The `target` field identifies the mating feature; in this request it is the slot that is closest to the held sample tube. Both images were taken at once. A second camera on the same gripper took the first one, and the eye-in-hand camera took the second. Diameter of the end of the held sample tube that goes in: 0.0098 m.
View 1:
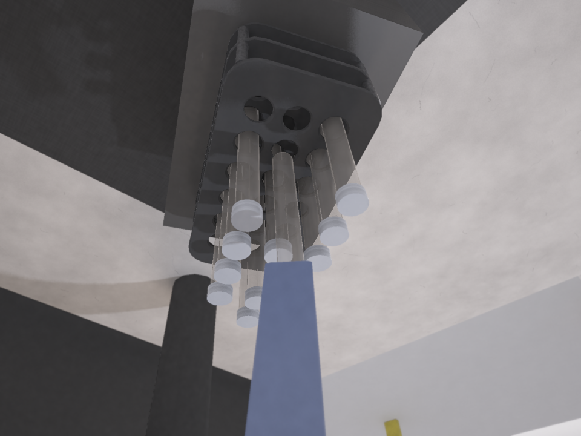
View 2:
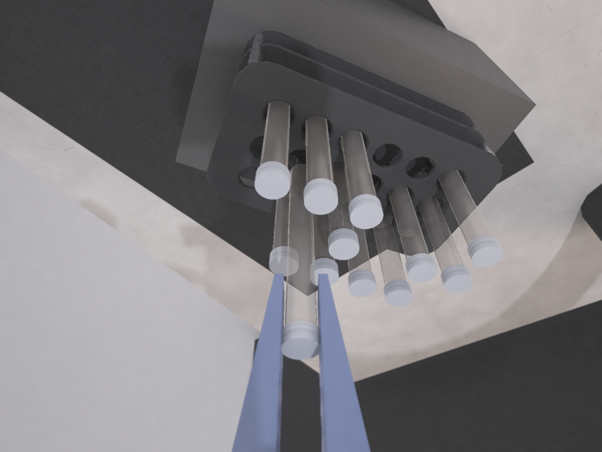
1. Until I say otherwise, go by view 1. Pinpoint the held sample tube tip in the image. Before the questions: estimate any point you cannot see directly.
[282, 159]
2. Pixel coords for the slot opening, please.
[285, 152]
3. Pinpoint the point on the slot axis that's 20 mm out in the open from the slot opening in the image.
[287, 179]
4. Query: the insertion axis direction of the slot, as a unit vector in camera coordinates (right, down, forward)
[-0.06, -0.71, 0.70]
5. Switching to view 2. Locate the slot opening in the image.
[301, 162]
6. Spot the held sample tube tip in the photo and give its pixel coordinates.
[301, 171]
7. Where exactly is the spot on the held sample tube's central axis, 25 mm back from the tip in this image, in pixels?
[301, 206]
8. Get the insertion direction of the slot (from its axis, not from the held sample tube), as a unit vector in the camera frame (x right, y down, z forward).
[0.00, -0.67, 0.74]
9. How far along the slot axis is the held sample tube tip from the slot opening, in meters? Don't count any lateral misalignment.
0.006 m
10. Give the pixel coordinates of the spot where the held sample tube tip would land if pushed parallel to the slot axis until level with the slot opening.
[301, 165]
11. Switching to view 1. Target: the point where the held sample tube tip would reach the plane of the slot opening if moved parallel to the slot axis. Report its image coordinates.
[281, 152]
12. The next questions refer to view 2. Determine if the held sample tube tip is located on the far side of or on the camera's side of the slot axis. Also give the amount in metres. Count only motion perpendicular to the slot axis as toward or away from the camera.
0.002 m to the far side
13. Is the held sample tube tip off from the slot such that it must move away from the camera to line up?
No
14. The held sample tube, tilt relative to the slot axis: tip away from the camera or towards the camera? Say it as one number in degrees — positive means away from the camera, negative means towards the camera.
0.0
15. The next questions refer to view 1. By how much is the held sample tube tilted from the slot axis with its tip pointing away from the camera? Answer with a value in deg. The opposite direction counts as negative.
0.0
